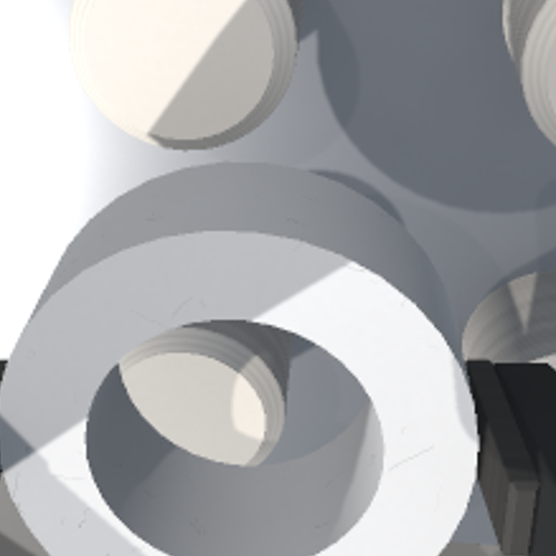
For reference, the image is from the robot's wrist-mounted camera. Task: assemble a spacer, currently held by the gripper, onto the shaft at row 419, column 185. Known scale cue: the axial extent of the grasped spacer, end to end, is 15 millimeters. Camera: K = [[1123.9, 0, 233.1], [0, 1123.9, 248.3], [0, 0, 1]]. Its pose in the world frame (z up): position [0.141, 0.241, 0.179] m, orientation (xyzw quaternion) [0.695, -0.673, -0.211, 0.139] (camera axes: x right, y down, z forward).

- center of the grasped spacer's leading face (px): (245, 357)
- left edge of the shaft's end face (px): (107, 402)
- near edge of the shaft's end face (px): (198, 354)
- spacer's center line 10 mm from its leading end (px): (238, 415)
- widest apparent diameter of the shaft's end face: 159 px
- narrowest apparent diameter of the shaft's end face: 126 px
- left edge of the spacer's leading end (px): (41, 316)
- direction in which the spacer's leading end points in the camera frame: [0.08, -0.41, 0.91]
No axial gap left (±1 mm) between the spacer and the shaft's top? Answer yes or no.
no
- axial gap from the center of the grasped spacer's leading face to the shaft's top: 12.3 mm
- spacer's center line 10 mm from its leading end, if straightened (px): (234, 422)
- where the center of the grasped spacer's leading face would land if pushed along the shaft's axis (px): (257, 290)
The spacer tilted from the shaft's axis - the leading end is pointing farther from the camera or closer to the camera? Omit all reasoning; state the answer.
farther
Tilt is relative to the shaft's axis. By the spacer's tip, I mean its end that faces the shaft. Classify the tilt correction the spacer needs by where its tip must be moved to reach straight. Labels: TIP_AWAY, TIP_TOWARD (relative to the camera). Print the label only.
TIP_TOWARD
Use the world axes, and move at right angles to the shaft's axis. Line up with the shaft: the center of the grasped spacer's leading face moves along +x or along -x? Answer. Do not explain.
-x
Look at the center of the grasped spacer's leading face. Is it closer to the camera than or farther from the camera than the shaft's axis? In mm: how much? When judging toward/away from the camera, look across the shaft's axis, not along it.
18.2 mm closer
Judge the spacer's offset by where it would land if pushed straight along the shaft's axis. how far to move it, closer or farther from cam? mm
farther, 18.2 mm
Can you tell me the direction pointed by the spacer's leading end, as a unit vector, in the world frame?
[-0.08, 0.03, -1.00]
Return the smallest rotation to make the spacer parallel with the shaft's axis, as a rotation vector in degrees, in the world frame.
[-2, -4, 0]
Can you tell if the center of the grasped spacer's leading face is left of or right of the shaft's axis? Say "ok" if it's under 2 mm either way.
right
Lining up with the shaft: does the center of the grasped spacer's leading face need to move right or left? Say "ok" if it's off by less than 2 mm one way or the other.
left
